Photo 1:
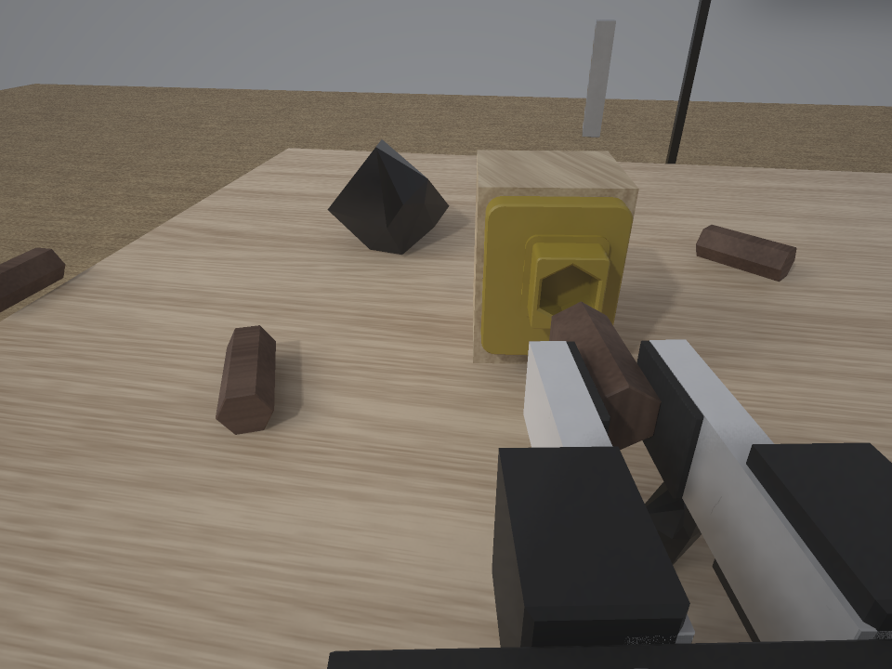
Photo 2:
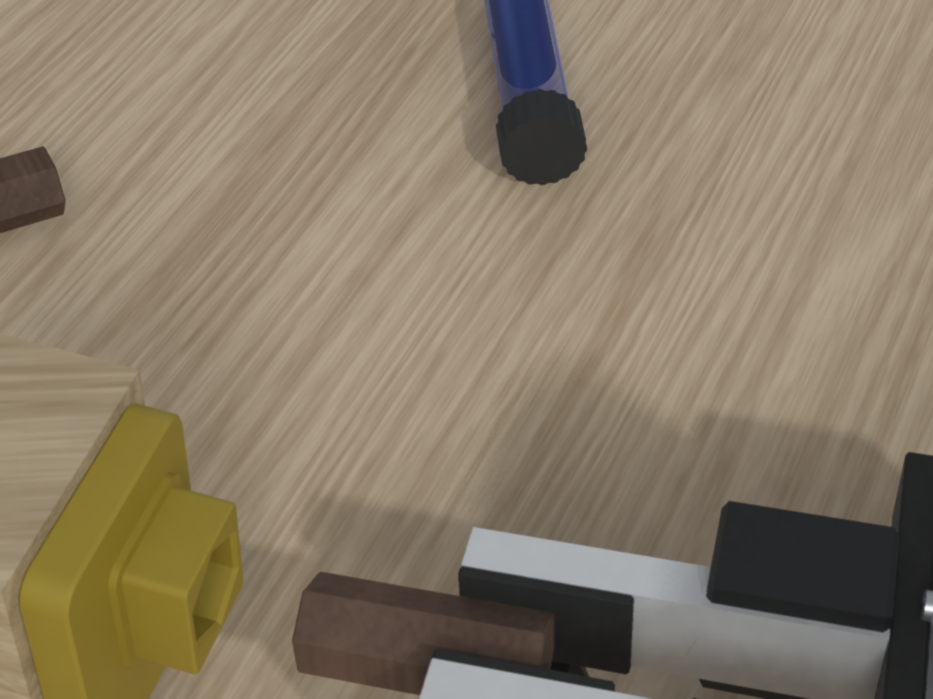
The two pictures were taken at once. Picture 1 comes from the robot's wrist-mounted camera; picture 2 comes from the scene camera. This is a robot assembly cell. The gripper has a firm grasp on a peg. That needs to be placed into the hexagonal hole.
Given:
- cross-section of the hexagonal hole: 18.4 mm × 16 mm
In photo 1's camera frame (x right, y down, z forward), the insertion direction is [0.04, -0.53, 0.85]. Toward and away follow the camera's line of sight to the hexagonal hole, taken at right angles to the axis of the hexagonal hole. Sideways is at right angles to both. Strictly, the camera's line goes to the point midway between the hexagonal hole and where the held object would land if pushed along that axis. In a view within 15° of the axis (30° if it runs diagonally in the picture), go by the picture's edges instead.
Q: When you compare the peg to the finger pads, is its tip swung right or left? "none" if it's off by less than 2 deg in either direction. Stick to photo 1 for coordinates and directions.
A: none

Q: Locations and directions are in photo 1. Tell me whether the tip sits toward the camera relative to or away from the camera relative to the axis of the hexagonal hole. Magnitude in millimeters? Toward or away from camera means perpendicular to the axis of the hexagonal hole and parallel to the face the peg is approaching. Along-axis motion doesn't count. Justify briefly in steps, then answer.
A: Photo 1: tip at (577, 329), hexagonal hole at (569, 295)
Photo 2: tip at (307, 621), hexagonal hole at (216, 589)
Let g be the gap along the axis, d the offset away from photo 1's camera, and s the offset to the right in photo 1
s ≈ -0.6 mm
In photo 1 it looks 9.1 mm out along the axis: 0.5 g + 0.87 d = 9.1
In photo 2 it looks 15.5 mm out along the axis: 0.96 g + 0.28 d + 0.06 s = 15.5
Solving: g = 15.8 mm, d = 1.4 mm
Answer: Away, 1.4 mm

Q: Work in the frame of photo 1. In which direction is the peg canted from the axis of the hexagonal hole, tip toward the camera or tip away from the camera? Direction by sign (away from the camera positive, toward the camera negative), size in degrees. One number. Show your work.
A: Tip at (577, 329)
30 mm back along its center line: (609, 393)
If it were straight, that would be at (599, 401)
The difference has a component of 4.9 px toward the camera
At about 3.57 px/mm, that's 4.9 / 3.57 = 1.4 mm
Its tail end leans asin(1.4 / 30) = 3° that way, so its tip points away from the camera
Answer: +3
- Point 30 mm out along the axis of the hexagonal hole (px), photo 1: (587, 354)
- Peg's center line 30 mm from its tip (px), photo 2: (486, 654)
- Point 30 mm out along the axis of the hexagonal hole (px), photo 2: (389, 638)
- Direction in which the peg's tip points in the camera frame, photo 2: [-0.97, -0.14, 0.20]
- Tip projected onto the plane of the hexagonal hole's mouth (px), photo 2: (217, 595)
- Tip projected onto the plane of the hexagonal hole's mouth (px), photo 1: (568, 300)

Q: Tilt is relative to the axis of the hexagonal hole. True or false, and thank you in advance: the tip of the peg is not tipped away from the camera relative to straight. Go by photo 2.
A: False

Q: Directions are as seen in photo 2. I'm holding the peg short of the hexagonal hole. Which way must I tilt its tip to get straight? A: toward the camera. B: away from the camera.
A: A

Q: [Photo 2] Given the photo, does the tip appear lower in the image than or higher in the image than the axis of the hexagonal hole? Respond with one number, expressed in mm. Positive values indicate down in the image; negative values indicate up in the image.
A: +0.9

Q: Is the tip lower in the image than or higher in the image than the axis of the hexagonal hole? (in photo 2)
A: Lower
